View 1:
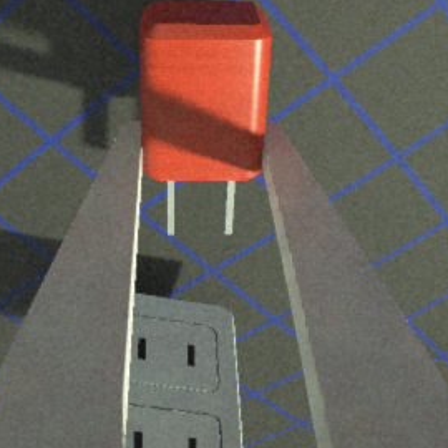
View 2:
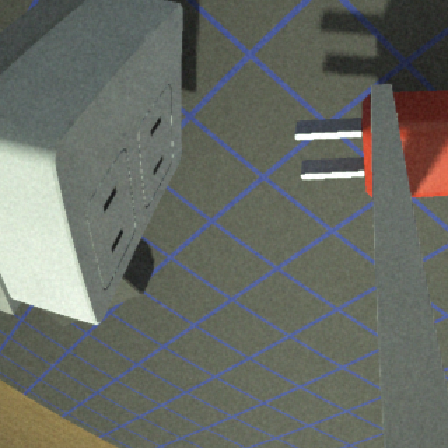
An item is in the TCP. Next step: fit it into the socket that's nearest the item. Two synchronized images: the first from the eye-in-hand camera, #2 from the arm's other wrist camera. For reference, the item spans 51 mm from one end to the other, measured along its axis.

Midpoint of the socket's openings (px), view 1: (166, 351)
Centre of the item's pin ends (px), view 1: (199, 227)
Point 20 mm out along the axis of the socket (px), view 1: (185, 303)
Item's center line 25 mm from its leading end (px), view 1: (201, 129)
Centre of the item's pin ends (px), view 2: (298, 150)
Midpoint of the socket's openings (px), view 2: (157, 146)
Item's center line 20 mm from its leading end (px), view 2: (375, 146)
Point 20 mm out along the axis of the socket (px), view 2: (229, 161)
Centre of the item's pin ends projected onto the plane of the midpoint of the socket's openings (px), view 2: (169, 123)
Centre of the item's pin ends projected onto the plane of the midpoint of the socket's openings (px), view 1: (164, 323)
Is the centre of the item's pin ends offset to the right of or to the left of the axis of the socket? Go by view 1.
Left
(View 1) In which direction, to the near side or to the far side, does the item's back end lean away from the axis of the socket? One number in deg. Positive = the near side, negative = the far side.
-3
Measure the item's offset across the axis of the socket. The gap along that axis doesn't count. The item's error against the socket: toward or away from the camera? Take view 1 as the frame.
Away
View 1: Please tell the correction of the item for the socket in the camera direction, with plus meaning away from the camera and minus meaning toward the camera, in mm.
-8.6 mm
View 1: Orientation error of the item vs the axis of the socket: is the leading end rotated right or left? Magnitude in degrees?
Right, 14°
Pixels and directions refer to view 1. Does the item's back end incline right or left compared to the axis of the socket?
Left
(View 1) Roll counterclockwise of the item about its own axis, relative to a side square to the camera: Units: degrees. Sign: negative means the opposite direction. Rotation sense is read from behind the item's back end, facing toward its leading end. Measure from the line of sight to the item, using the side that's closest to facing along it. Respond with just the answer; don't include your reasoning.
3
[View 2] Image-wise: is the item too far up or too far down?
Too far up
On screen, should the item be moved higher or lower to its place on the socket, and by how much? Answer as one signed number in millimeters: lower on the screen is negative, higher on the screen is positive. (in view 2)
-6.3 mm
